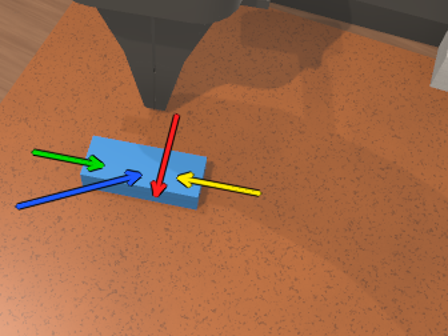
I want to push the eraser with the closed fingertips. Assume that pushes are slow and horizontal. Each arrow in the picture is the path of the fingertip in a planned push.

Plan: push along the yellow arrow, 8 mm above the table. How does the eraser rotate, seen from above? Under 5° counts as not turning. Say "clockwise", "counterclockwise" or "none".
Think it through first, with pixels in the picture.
The push goes from [258, 193] to [179, 177].
In the picture, it goes mostly left.
The center of mass is at [144, 172].
The push's line passes through the center of mass.
Pushing left, through the center of mass, slides it with almost no turn.
Answer: none
